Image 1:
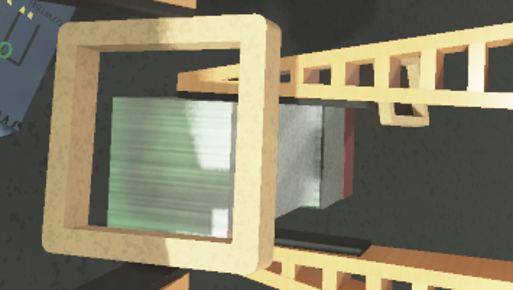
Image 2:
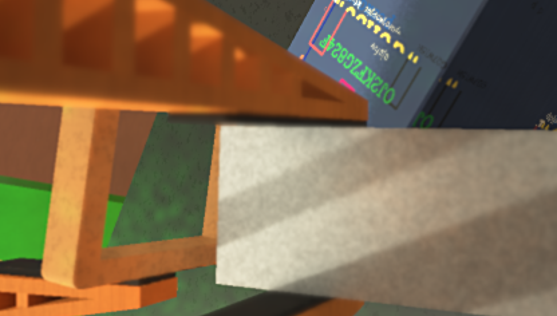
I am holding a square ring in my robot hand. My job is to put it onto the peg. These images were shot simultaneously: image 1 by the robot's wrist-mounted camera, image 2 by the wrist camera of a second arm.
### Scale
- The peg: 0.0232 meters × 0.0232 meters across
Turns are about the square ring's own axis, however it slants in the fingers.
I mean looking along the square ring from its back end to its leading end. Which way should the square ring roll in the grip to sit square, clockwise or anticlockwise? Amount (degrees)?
Clockwise, 2°

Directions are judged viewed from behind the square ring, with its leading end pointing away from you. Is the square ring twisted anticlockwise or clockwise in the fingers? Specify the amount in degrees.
Anticlockwise, 2°

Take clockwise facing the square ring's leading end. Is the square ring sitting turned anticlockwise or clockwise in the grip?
Clockwise

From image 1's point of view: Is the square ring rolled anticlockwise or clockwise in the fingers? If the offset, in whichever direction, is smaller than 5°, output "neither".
neither
